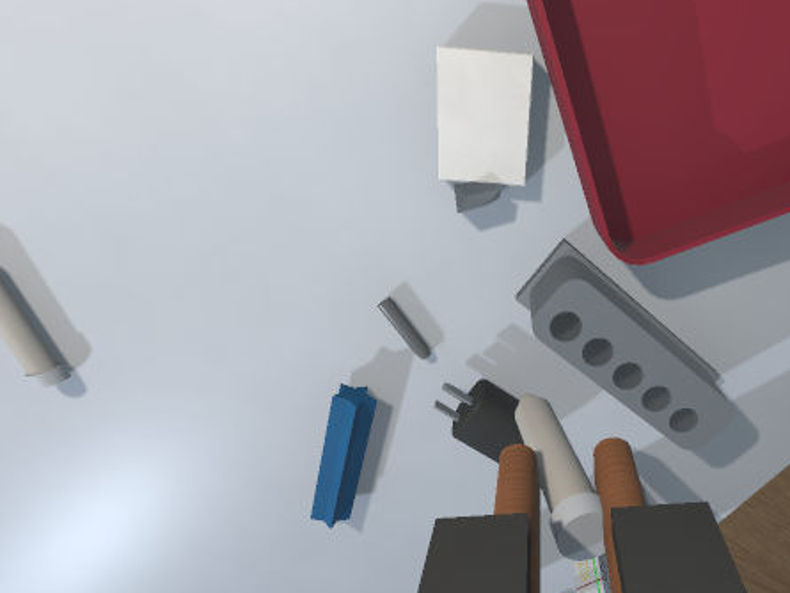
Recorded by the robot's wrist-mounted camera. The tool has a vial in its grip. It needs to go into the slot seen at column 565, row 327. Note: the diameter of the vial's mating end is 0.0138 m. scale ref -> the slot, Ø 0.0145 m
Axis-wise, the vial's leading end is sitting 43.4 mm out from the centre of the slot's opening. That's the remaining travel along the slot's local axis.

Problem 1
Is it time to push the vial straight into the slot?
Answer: Not yet. Swing the vial's rear end 11 deg left, pivoting on its leading end. Move the vial 19.9 mm right and 7.9 mm closer to the camera. Then push it straight in.

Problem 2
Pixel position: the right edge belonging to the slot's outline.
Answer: [582, 324]

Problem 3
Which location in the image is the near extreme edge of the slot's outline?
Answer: [564, 311]

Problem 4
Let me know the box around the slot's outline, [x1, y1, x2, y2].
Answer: [549, 311, 582, 342]

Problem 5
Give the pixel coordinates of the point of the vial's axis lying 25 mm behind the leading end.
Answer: [542, 432]

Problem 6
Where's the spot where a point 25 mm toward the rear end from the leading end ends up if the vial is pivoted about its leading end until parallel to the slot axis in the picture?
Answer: [528, 433]

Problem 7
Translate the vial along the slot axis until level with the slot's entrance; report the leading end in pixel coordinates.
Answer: [524, 349]

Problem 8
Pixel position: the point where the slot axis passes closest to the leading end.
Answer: [576, 371]
